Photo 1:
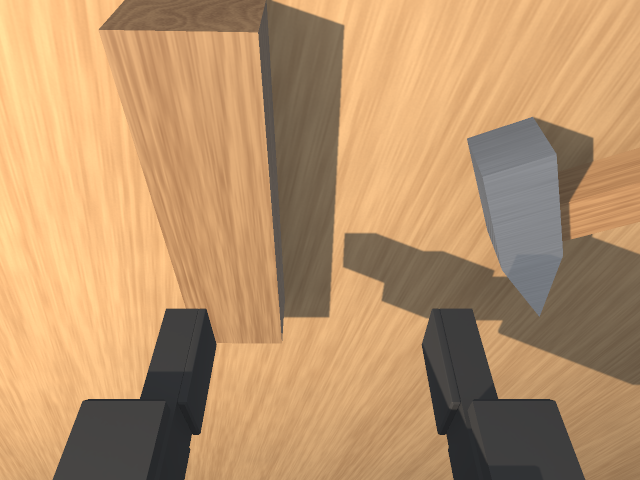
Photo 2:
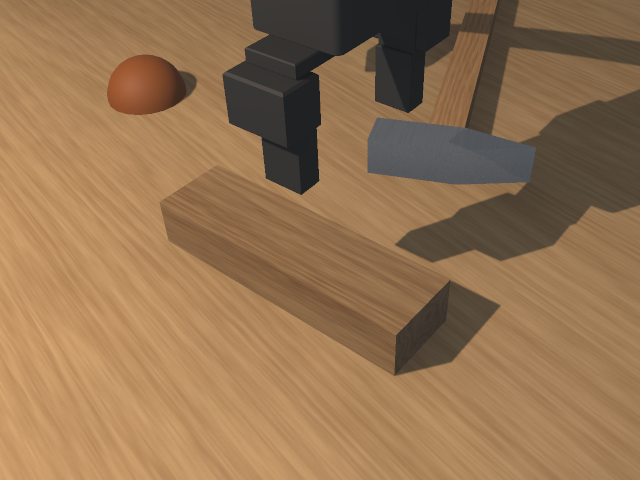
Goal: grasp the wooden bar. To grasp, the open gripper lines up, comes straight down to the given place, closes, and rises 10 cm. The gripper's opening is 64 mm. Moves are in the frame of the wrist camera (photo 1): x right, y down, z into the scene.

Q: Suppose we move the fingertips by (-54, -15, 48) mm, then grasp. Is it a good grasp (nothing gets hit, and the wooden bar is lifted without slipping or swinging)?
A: No

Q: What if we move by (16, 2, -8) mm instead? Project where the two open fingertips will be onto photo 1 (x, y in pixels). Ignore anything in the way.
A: (263, 338) and (489, 338)

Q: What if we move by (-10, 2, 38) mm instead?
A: (208, 313) and (376, 313)

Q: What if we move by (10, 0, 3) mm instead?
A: (247, 324) and (457, 324)

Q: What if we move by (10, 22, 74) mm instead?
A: (271, 343) and (411, 343)

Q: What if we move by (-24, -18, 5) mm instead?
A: (138, 266) and (344, 266)

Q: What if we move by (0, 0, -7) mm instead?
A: (206, 331) and (431, 331)

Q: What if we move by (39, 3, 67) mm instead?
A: (336, 304) and (480, 304)
